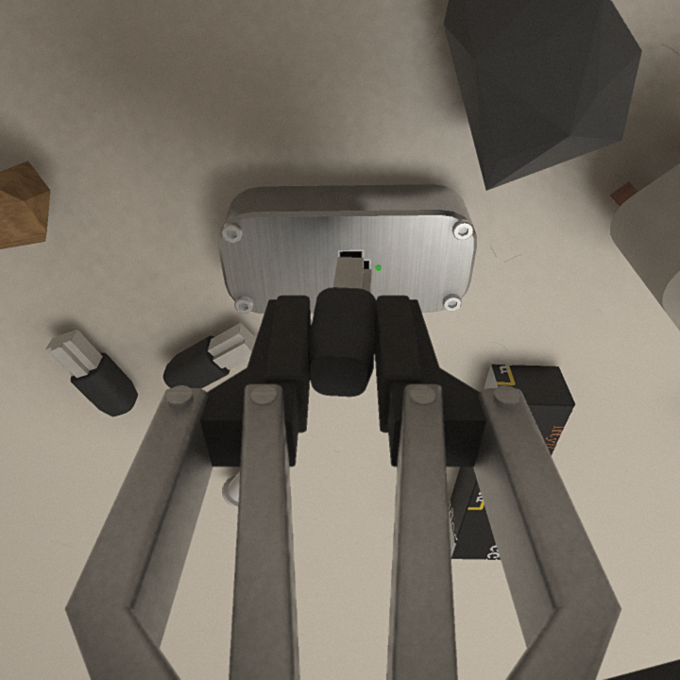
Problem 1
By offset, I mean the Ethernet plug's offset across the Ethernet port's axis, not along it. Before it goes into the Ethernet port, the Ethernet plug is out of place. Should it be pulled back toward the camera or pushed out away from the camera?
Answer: Pushed out

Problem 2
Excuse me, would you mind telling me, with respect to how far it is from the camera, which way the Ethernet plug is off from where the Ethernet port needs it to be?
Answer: Too near the camera

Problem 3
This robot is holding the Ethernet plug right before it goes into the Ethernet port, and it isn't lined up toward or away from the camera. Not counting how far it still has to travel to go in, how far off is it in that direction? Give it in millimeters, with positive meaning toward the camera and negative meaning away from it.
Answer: +12 mm

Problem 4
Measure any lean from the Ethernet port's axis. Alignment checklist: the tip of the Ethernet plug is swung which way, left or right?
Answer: right
